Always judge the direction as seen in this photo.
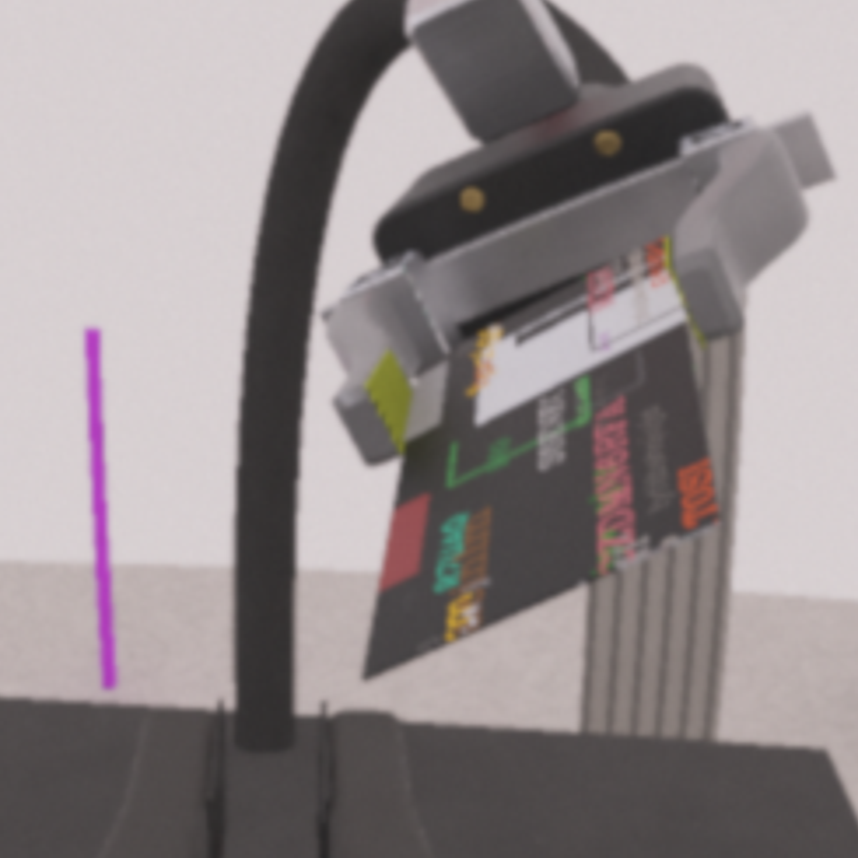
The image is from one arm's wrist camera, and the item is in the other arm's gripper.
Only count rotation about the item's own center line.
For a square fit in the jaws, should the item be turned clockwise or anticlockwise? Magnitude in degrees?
7 degrees clockwise
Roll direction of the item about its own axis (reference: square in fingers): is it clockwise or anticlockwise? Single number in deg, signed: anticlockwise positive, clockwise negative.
7
